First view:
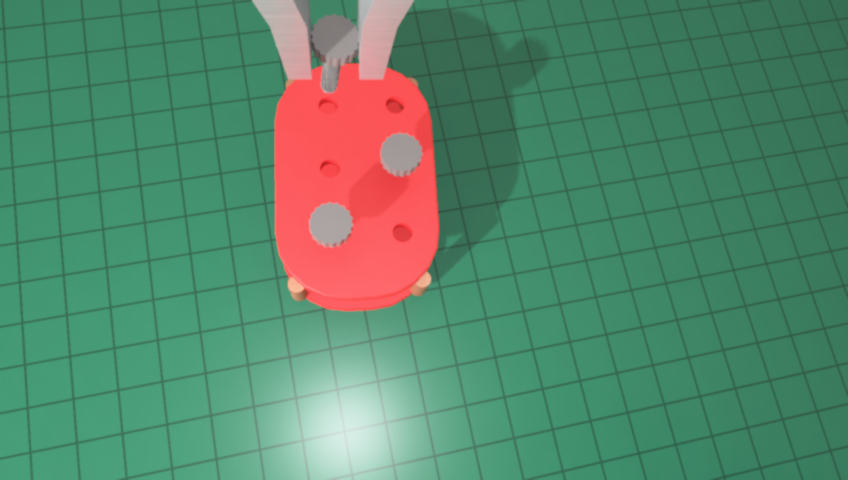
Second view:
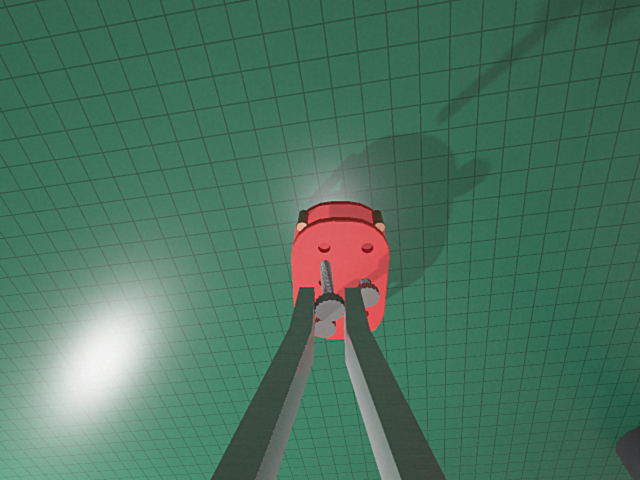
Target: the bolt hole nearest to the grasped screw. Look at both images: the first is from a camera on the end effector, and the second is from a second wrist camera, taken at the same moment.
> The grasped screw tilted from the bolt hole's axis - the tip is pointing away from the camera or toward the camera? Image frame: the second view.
Toward
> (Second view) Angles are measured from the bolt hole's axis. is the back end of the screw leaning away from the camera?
yes
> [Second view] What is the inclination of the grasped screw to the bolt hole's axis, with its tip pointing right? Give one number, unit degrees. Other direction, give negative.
-4.6
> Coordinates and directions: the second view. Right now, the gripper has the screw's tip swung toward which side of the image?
Left
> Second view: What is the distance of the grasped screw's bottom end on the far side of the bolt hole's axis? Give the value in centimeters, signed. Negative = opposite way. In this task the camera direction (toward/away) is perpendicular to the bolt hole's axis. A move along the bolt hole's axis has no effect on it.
0.03
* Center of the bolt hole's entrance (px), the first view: x=328, y=105
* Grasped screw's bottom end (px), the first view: x=329, y=85
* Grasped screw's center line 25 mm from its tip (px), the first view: x=334, y=44
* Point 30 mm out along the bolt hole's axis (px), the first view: x=325, y=53
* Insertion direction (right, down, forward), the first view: [-0.11, 0.27, 0.96]
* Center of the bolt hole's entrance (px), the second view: x=324, y=247
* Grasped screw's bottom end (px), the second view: x=325, y=264
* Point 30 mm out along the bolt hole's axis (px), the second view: x=323, y=287
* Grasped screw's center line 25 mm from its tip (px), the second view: x=329, y=303
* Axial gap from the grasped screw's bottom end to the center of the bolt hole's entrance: 1.30 cm
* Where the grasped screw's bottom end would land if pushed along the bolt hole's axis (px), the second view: x=325, y=248
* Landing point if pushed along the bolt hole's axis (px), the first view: x=330, y=106
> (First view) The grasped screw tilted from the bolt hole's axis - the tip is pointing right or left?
Left
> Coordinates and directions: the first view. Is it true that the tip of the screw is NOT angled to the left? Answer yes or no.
no
